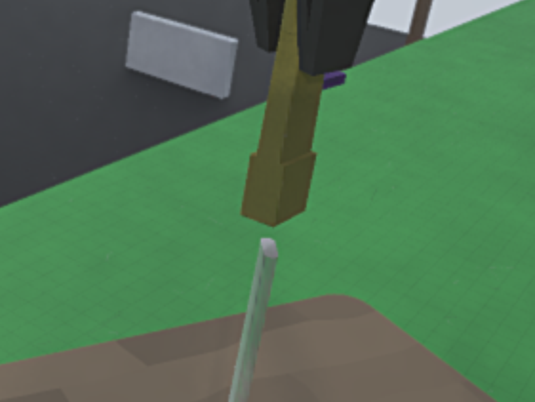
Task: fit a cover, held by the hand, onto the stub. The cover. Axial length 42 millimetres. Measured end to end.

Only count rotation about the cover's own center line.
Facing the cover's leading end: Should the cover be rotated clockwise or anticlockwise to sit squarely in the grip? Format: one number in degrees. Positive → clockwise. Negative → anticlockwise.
-27
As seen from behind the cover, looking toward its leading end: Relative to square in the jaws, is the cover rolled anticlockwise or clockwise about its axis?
anticlockwise
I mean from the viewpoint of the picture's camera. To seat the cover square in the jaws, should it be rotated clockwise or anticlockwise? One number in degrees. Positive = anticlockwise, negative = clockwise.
-27
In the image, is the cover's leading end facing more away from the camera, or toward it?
away
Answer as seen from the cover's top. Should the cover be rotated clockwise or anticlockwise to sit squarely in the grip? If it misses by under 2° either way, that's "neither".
clockwise
